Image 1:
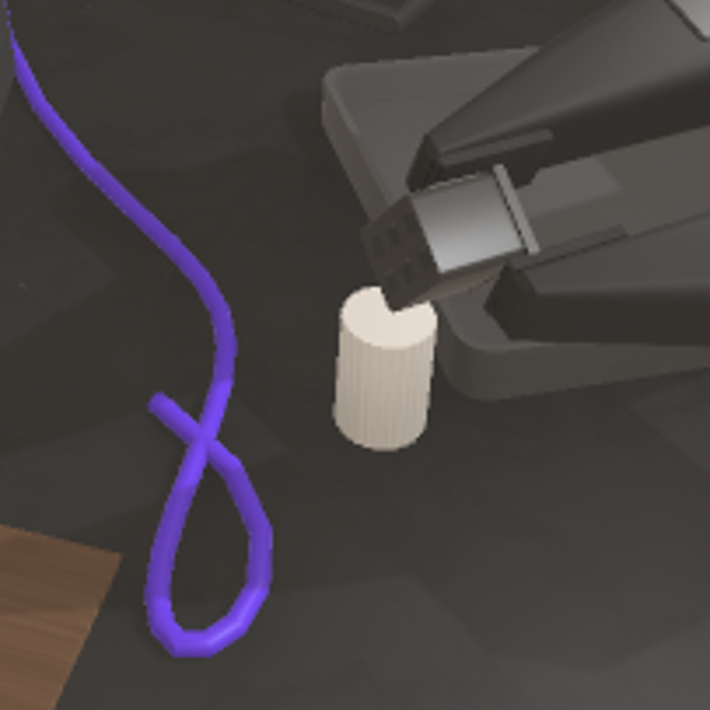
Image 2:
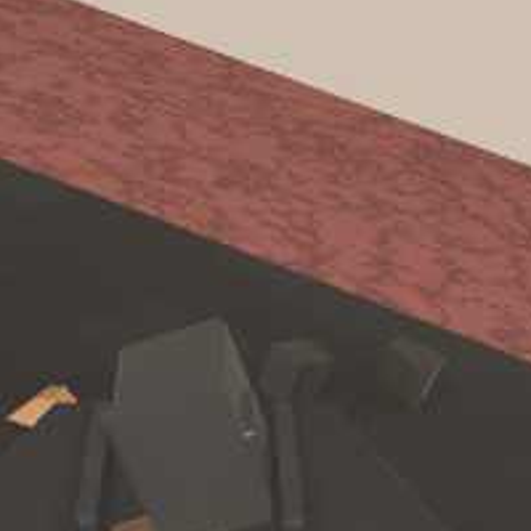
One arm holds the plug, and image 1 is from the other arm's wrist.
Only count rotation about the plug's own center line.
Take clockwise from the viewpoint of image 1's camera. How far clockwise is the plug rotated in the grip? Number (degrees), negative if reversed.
20
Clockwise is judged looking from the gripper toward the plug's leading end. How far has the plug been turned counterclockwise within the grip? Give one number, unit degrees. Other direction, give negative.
20
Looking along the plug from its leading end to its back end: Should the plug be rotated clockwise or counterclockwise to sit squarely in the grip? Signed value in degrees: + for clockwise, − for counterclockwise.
-20
